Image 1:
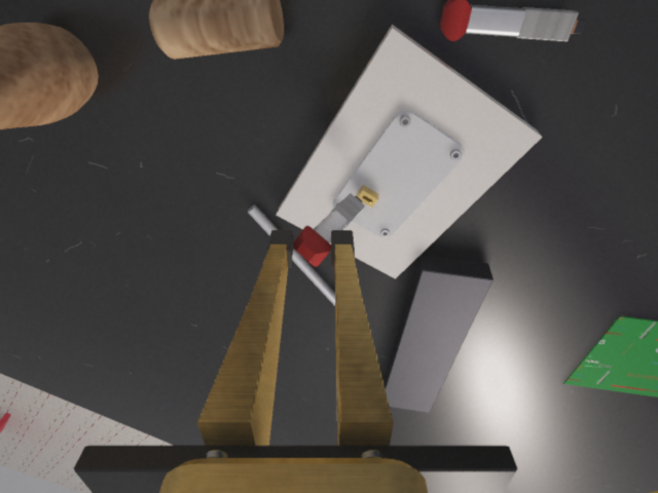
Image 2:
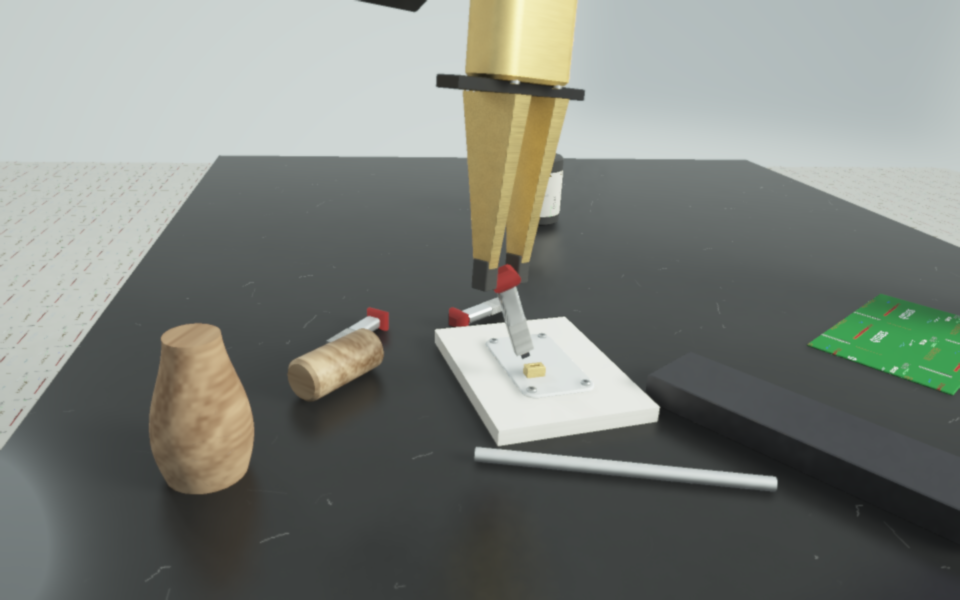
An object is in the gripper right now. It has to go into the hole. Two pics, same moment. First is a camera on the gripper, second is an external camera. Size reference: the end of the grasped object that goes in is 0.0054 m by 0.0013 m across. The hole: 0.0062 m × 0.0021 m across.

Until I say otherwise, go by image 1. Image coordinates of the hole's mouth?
(367, 199)

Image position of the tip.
(358, 199)

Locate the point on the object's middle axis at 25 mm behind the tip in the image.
(339, 218)

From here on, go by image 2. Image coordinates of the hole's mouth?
(534, 365)

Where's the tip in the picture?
(526, 357)

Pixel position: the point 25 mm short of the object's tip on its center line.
(515, 322)

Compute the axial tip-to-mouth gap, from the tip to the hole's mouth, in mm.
5

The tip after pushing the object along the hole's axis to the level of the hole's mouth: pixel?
(525, 365)

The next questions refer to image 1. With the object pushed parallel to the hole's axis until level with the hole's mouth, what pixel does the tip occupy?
(359, 193)

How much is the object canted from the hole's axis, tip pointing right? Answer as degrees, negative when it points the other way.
20

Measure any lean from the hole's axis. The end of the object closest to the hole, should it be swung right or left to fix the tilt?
It should be swung left.

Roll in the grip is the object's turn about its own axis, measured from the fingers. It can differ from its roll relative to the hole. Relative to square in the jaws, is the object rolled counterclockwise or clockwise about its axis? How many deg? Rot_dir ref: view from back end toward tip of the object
Hard to tell from this view: probably between 52° clockwise and 23° clockwise. A closer look or another angle would help.

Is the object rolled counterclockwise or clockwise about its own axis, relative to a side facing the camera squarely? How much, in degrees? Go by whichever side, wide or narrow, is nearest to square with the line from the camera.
Unclear from this view: somewhere between 9° clockwise and 20° counterclockwise. I'd look again from closer, or from another side.

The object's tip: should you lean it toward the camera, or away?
toward

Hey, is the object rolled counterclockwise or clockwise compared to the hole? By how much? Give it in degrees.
Can't tell exactly from this view: somewhere between 10° clockwise and 19° counterclockwise. I'd look again from closer, or from another side.

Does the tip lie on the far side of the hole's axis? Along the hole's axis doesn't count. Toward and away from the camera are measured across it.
no

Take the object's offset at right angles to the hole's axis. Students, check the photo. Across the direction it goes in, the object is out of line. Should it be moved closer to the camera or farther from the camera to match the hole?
Farther

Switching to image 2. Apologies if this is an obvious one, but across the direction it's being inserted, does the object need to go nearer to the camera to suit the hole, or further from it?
further

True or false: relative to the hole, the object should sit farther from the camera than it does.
True
